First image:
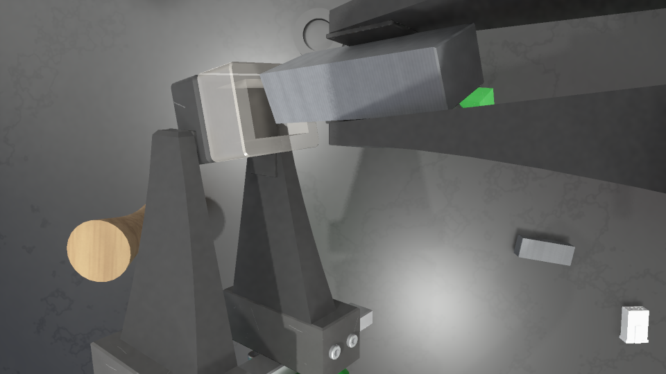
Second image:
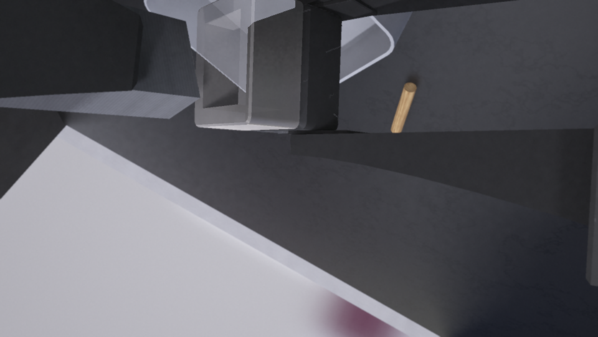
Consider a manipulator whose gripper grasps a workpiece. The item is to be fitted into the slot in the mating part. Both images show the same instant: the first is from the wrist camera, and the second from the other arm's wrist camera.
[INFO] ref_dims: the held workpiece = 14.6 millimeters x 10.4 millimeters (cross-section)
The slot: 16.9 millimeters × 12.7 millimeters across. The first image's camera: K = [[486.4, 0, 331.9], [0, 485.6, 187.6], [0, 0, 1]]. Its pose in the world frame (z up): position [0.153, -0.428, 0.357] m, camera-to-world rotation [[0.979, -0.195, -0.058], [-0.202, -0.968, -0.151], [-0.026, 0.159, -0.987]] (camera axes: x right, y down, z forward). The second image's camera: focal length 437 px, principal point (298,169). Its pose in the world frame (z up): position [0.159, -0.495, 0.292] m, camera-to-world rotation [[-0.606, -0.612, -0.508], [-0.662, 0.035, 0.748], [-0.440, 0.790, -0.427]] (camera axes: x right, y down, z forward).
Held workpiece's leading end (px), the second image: (178,71)
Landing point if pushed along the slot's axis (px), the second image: (211,76)
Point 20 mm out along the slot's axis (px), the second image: (110,40)
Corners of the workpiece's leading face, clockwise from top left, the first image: (258,74), (305,53), (318,99), (275,123)

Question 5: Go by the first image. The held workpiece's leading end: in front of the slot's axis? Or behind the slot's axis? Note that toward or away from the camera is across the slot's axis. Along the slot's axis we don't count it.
In front

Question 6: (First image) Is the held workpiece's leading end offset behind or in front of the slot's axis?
In front
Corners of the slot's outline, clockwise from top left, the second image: (204,22), (240,8), (238,104), (202,108)
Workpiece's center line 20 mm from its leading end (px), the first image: (366,78)
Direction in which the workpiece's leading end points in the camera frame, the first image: [-0.76, -0.05, 0.65]
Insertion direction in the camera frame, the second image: [0.75, 0.00, 0.66]
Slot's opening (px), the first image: (279,107)

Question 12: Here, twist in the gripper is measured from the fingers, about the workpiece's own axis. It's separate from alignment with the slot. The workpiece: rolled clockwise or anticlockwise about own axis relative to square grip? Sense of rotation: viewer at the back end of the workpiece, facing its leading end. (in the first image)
Anticlockwise

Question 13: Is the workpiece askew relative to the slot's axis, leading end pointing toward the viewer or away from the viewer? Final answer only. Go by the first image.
Away
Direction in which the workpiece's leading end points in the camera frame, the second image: [0.68, -0.02, 0.74]
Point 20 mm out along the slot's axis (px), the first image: (348,90)
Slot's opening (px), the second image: (220,61)
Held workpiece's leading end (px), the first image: (290,87)
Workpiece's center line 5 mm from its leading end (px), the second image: (153,67)
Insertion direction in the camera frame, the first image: [-0.76, 0.06, 0.65]

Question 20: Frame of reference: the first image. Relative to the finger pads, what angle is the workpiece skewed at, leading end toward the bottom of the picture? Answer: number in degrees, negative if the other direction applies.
-1

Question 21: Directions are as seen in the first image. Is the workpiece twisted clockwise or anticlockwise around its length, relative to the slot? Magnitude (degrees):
18 degrees anticlockwise

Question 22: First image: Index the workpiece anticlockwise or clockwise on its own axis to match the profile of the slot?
Clockwise
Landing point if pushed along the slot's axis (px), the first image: (268,93)

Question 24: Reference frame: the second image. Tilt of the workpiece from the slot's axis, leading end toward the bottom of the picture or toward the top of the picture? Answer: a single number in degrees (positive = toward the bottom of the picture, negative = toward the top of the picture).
0
